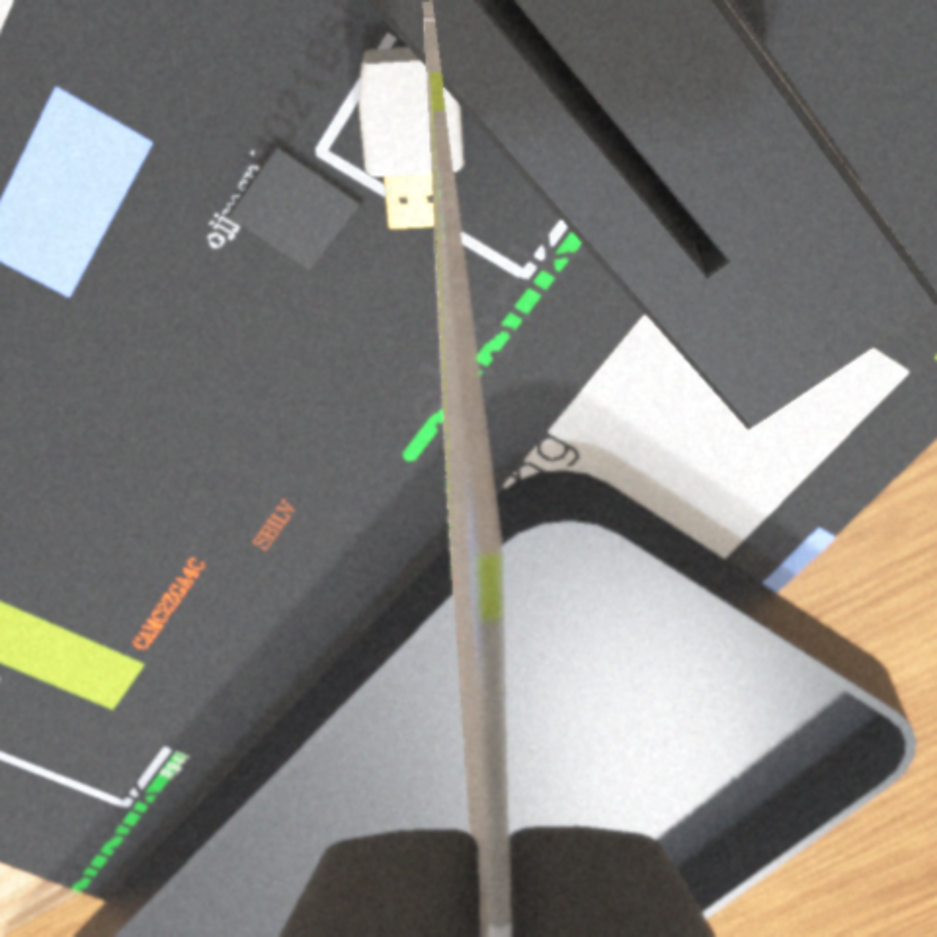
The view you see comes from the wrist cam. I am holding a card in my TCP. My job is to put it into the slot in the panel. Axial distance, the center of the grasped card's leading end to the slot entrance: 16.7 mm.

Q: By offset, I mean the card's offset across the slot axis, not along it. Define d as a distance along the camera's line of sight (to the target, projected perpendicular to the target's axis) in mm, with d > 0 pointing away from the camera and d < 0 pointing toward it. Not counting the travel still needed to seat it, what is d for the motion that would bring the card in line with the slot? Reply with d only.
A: -12

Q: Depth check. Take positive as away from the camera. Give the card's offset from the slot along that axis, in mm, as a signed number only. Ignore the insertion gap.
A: +12

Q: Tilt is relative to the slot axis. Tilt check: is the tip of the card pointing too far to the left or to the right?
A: left

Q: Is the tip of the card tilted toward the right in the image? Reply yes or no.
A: no

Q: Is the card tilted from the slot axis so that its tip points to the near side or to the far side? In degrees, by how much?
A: 2° to the far side

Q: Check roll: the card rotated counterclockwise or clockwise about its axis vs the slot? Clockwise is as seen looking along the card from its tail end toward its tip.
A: clockwise
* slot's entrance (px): [569, 89]
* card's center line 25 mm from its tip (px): [449, 393]
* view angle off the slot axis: 19°
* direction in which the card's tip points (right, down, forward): [-0.04, -0.53, 0.85]
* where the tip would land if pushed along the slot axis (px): [439, 210]
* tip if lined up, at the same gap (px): [584, 146]
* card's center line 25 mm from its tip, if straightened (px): [441, 405]
